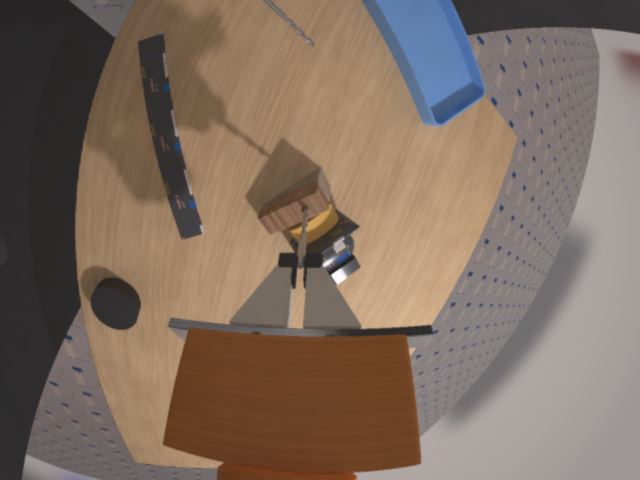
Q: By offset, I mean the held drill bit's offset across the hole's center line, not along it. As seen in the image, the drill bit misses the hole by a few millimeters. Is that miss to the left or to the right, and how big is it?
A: To the right, 1.9 mm
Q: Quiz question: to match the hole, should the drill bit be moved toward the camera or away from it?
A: Away from it
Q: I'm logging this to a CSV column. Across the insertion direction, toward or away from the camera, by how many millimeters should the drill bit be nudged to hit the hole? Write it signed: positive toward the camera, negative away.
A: -1.8
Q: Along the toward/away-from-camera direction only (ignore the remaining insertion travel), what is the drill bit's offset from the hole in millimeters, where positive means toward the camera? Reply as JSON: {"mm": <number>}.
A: {"mm": 1.8}
